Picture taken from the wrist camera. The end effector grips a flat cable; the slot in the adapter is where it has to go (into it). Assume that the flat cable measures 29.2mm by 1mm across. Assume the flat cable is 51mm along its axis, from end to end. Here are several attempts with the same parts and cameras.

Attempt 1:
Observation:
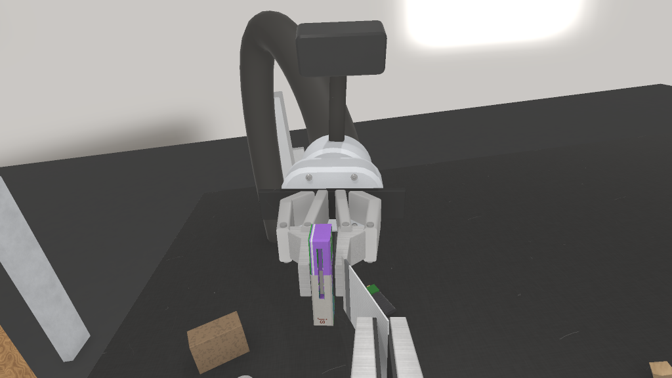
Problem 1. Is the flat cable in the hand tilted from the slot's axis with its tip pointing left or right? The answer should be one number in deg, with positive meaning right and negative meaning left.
-19
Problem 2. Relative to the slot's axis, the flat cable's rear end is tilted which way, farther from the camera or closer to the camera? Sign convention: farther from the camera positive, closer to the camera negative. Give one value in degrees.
-9
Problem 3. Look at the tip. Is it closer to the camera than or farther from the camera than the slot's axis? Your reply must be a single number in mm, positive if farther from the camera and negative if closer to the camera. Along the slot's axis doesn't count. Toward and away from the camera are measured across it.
-3
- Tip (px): (343, 282)
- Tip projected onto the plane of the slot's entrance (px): (344, 272)

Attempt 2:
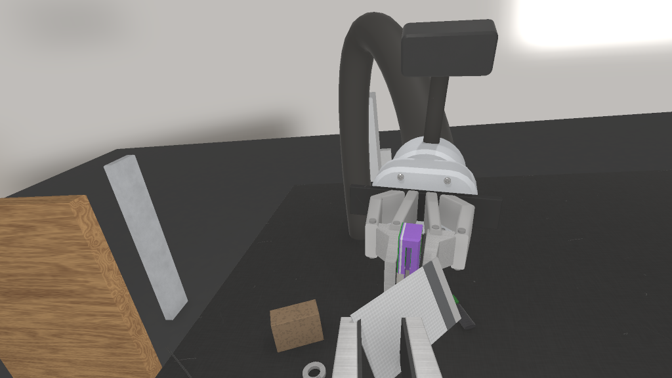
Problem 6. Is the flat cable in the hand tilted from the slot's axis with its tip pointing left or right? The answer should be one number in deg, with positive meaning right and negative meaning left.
+34
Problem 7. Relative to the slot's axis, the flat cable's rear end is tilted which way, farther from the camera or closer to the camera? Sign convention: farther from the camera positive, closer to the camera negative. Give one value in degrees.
+3
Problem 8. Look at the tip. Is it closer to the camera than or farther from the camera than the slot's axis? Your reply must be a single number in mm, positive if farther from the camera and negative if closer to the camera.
-7
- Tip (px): (448, 287)
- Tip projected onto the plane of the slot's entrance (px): (448, 268)

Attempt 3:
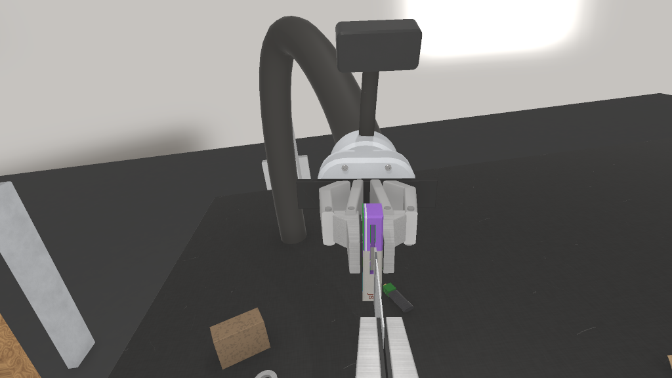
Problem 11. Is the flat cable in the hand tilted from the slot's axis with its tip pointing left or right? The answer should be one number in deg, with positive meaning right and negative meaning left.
0
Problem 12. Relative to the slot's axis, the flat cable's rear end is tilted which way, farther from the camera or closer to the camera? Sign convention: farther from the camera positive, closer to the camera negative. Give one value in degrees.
0
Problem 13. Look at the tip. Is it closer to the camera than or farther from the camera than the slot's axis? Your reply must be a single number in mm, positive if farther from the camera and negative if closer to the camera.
0
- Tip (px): (374, 273)
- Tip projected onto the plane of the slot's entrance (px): (372, 250)

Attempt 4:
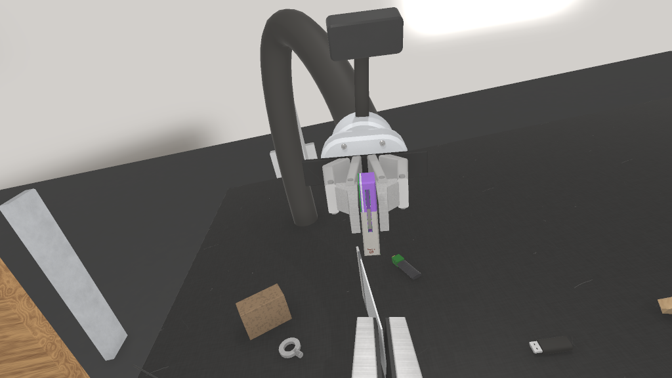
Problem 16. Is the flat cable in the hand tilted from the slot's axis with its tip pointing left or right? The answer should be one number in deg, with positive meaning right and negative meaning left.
-9
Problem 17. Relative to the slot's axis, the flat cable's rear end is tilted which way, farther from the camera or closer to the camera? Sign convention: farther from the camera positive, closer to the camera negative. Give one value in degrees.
0
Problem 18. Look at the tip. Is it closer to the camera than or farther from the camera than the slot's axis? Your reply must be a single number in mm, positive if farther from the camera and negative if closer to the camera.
-1
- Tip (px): (360, 271)
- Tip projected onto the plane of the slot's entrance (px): (358, 210)
